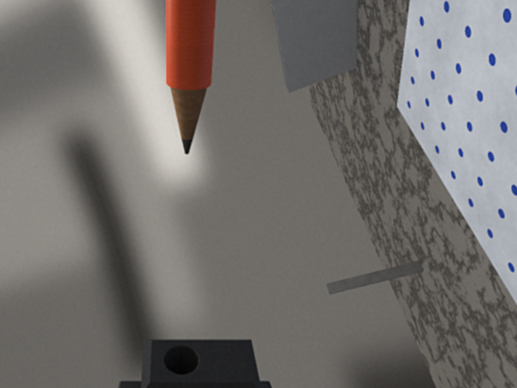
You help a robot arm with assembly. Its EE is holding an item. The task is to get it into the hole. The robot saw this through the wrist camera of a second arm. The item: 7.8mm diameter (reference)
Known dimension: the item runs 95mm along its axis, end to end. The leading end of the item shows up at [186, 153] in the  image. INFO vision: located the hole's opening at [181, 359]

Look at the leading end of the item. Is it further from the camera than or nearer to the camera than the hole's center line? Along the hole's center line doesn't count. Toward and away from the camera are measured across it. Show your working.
Leading end at [186, 153], hole at [181, 359]
Gap along the axis ≈ 51.2 mm
Pushed straight in, it lands at [182, 335]
Its miss has a component of 24.3 px further from the camera
Scale that way ≈ 3.09 px/mm
Offset = 24.3 / 3.09 = 7.9 mm
=> Further

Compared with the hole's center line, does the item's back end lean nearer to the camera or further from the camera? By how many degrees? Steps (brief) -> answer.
If it were straight, the item would be seen about 66° from end-on
It's seen about 66° from end-on
Its back end leans 66 - 66 = 0°
=> 0°

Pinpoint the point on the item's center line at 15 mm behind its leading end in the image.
[189, 70]

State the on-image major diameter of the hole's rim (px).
35 px

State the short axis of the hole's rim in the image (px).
28 px

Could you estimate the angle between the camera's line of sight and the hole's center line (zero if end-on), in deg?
38°

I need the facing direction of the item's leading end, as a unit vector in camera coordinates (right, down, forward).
[0.00, 0.81, 0.59]
